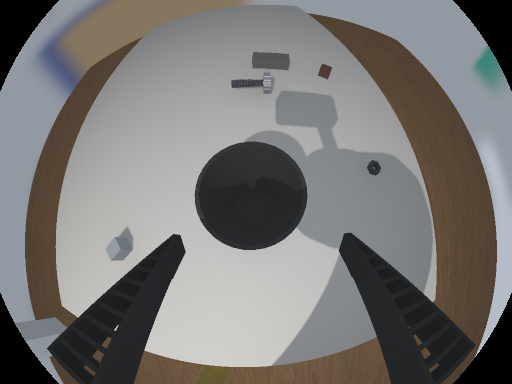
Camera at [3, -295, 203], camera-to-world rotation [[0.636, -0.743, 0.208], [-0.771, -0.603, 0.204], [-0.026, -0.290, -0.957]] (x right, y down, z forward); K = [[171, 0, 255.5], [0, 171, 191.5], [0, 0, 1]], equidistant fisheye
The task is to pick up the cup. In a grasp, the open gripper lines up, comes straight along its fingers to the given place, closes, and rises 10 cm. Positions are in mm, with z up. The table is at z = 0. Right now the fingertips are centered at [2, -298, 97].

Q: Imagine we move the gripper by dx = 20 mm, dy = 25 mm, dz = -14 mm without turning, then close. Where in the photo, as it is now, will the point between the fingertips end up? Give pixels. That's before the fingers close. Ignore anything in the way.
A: [253, 202]

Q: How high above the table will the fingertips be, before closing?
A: 83 mm

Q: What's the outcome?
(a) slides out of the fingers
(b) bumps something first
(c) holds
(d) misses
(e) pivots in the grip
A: c

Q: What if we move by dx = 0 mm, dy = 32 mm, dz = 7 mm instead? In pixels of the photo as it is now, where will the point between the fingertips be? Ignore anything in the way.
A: [221, 211]

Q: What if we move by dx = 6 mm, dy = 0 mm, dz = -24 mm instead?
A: [267, 239]

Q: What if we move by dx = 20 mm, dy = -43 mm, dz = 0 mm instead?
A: [334, 260]

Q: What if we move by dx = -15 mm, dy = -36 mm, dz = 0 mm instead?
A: [291, 299]

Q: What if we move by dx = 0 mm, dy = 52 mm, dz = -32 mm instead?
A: [214, 205]

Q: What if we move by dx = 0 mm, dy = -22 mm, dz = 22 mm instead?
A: [298, 274]

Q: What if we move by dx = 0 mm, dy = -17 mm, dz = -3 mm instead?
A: [283, 263]

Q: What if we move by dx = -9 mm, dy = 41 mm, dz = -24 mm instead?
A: [214, 220]
